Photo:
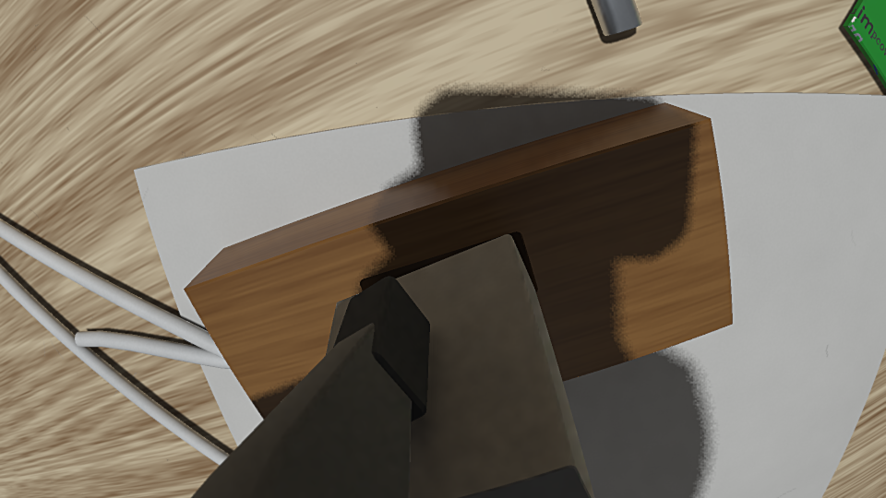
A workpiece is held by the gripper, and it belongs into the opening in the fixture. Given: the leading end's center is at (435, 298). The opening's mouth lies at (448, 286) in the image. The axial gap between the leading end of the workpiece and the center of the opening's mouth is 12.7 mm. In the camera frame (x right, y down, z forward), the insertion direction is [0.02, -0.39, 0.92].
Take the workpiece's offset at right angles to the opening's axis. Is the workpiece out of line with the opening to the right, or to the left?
left
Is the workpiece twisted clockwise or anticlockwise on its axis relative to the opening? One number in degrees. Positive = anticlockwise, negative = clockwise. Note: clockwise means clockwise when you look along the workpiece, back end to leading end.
5
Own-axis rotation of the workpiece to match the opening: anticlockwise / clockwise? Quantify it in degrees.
clockwise, 5°
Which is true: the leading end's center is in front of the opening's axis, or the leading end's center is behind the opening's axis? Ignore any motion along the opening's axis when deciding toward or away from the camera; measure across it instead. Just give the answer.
in front
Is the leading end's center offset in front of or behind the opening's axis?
in front
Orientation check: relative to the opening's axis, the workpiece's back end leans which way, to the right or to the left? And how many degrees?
right, 3°
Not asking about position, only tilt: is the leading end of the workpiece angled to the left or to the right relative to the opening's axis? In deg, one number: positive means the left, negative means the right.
3
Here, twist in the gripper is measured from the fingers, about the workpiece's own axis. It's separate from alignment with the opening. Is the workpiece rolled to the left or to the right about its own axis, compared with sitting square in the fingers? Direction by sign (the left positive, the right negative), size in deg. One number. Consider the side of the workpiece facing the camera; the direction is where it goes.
-9
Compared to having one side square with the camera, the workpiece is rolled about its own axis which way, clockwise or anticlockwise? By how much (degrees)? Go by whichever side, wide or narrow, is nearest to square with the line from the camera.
anticlockwise, 23°
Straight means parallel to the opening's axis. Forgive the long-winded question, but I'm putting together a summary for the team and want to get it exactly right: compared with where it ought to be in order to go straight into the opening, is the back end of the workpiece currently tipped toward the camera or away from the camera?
Away
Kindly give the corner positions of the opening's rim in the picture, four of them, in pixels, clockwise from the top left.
(357, 280), (520, 230), (539, 292), (384, 337)
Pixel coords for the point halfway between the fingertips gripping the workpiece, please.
(444, 379)
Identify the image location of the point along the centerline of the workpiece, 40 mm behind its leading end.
(443, 483)
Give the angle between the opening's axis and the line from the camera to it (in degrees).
27°
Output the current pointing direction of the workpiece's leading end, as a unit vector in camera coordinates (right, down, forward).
[-0.04, -0.53, 0.85]
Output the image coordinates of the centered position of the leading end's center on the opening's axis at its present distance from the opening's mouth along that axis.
(448, 317)
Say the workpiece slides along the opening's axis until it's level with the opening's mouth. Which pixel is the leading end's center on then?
(437, 269)
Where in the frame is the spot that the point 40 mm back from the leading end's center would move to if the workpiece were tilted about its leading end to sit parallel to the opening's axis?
(425, 455)
